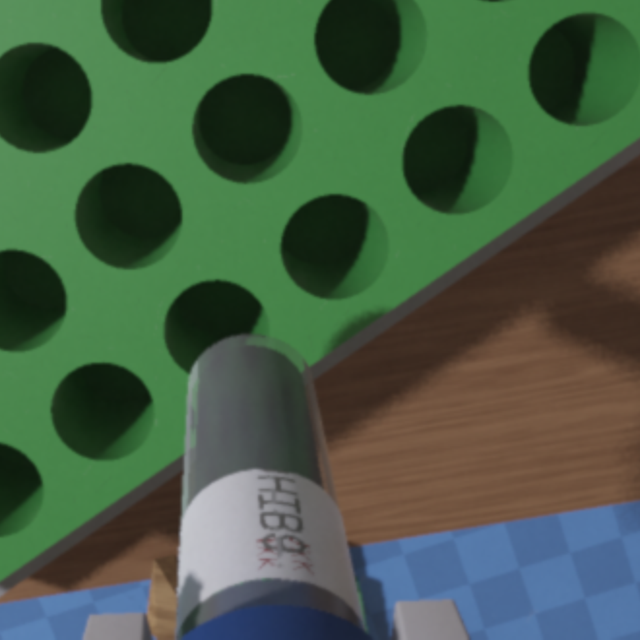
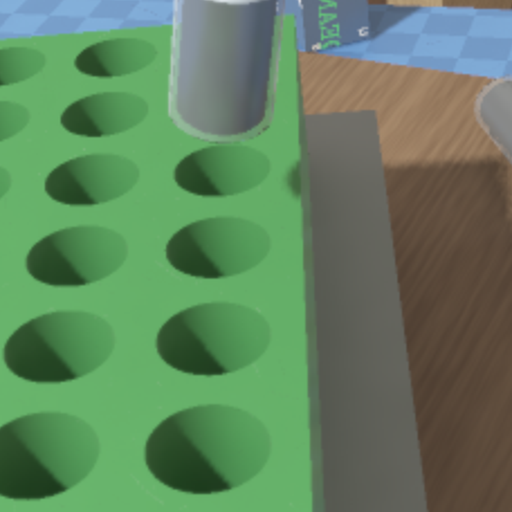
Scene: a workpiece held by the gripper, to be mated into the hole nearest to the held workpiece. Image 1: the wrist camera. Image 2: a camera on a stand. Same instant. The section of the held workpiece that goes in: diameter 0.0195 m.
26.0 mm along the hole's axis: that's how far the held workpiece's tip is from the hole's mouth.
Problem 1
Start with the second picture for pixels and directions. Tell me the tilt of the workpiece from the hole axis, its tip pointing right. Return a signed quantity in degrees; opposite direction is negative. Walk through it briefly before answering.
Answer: Tip at [220, 114]
20 mm back along its center line: [227, 24]
If it were straight, that would be at [208, 19]
The difference has a component of 18.7 px right
At about 5.58 px/mm, that's 18.7 / 5.58 = 3.4 mm
Its tail end leans asin(3.4 / 20) = 10° that way, so its tip points left
So: -10

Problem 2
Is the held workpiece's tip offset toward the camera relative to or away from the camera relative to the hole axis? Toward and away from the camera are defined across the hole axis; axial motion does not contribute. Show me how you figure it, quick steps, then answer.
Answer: The second picture: tip at [220, 114], hole at [217, 246]
The first picture: tip at [250, 384], hole at [216, 331]
Let g be the gap along the axis, d the offset away from the second picture's camera, and s the offset to the right in the second picture
s ≈ 3.6 mm
In the second picture it looks 24.0 mm out along the axis: 0.82 g + 0.57 d = 24.0
In the first picture it looks 7.9 mm out along the axis: 0.33 g - 0.67 d + 0.66 s = 7.9
Solving: g = 26.1 mm, d = 4.6 mm
So: away

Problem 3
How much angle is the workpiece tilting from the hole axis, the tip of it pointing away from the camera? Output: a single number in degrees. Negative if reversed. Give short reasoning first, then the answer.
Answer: If it were straight, the workpiece would be seen about 60° from end-on
It's seen about 54° from end-on
Its tail end leans 60 - 54 = 6° toward the camera, so its tip points away from the camera
So: 6

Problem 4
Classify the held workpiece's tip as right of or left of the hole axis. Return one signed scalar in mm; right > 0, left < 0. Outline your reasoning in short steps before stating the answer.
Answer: Tip at [220, 114], hole at [217, 246]
Gap along the axis ≈ 26.0 mm
Pushed straight in, it lands at [234, 230]
Its miss has a component of 18.9 px right
Scale that way ≈ 5.21 px/mm
Offset = 18.9 / 5.21 = 3.6 mm
So: 3.6
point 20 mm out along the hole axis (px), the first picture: [214, 372]
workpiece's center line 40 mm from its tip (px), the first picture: [267, 602]
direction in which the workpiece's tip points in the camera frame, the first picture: [0.00, -0.34, 0.94]
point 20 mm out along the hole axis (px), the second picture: [206, 157]
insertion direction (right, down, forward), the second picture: [0.15, 0.89, 0.43]
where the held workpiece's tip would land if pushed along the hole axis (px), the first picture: [247, 329]

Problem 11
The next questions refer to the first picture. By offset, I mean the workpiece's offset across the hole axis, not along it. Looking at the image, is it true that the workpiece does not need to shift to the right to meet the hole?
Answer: Yes
